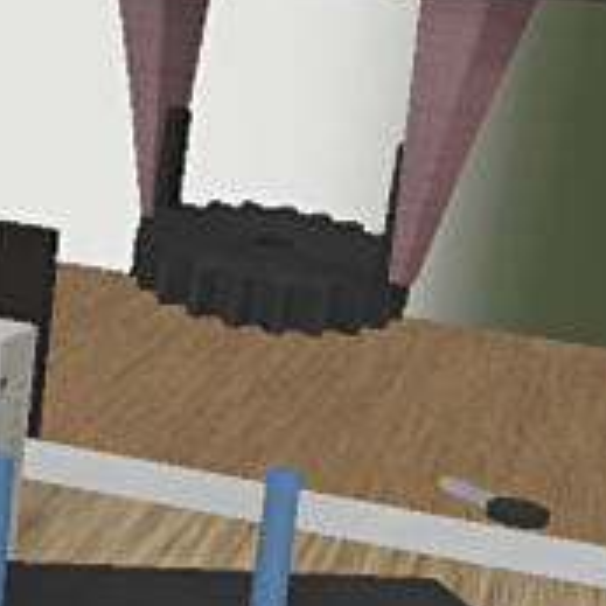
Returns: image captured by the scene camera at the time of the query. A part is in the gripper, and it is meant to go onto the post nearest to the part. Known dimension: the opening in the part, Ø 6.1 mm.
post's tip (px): (285, 469)
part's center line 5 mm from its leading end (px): (272, 257)
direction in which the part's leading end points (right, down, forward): [-0.10, 0.88, 0.47]
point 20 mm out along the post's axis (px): (300, 350)
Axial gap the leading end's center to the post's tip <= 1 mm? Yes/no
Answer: no
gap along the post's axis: 29.5 mm
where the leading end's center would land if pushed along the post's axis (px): (245, 463)
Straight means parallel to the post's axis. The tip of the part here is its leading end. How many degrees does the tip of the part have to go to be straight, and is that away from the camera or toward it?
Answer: 11°, toward the camera
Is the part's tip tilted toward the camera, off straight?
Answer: No.
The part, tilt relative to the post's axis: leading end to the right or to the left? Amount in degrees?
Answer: left, 2°
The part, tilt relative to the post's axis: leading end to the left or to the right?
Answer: left
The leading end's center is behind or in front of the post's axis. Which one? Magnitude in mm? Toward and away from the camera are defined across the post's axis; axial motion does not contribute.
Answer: Can't tell exactly from this view: probably between 5.0 mm in front and 7.0 mm behind. I'd look again from closer, or from another side.
